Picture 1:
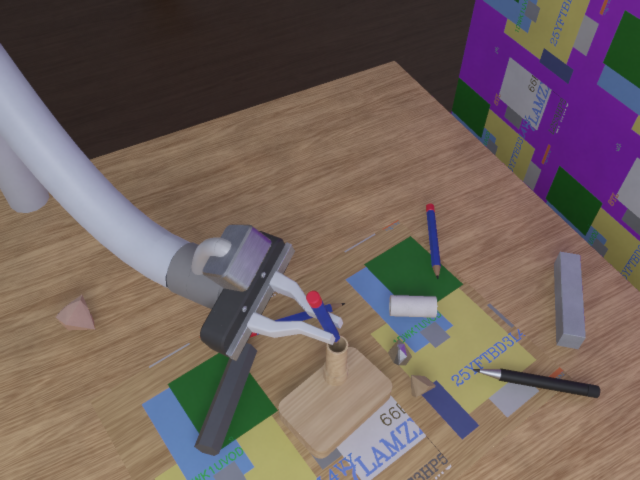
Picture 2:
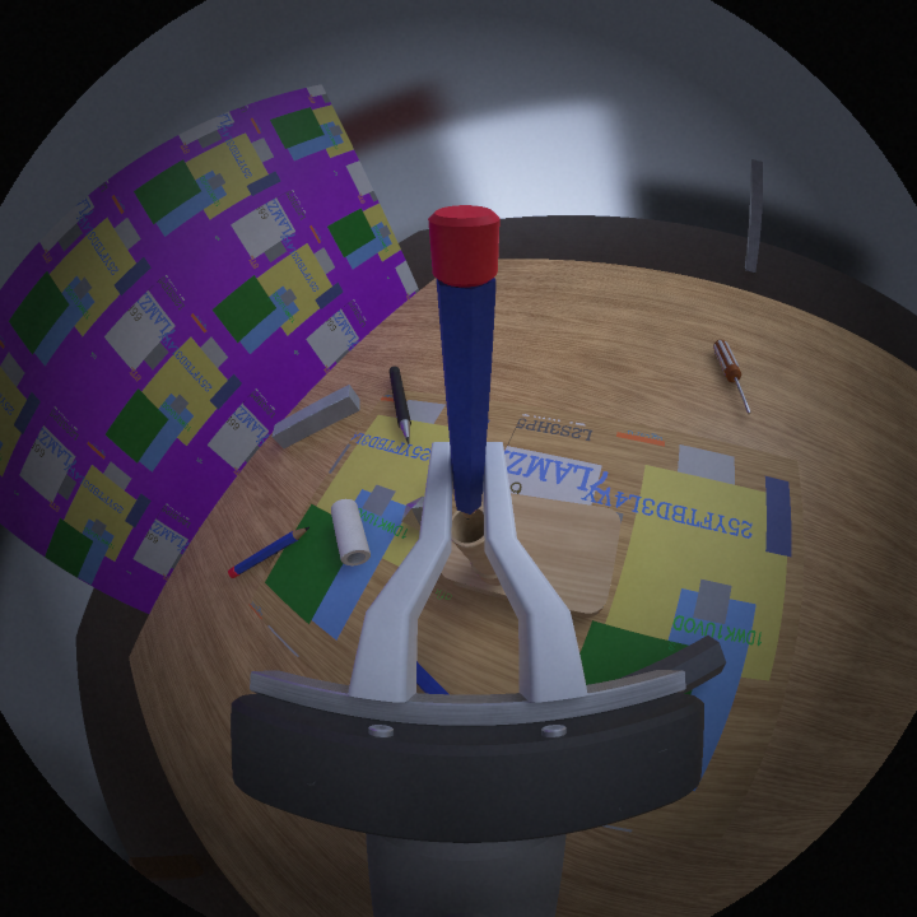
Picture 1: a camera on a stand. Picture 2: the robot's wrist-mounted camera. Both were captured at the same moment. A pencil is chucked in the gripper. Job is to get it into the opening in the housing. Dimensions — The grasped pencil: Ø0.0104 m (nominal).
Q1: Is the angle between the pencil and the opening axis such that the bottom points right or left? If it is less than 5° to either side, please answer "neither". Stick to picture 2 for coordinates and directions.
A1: left
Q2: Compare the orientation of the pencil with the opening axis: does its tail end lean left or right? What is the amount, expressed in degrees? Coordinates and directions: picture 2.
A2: right, 16°
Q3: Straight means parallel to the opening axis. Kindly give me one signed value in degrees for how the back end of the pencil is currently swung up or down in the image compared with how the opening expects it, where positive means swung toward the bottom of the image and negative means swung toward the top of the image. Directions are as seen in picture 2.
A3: +5°
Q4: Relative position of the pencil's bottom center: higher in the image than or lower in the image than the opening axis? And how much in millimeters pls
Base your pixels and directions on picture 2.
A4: higher, 0.7 mm
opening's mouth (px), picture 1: [337, 344]
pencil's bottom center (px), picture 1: [337, 342]
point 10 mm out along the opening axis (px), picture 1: [337, 338]
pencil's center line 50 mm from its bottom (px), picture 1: [327, 324]
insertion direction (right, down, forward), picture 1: [-0.01, 0.64, 0.77]
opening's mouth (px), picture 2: [469, 525]
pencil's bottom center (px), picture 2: [467, 518]
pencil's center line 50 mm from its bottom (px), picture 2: [467, 451]
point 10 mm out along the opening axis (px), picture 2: [462, 514]
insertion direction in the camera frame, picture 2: [0.31, 0.58, 0.76]
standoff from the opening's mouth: 4.7 mm
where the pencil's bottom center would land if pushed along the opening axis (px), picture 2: [471, 523]
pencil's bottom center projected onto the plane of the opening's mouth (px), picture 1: [337, 345]
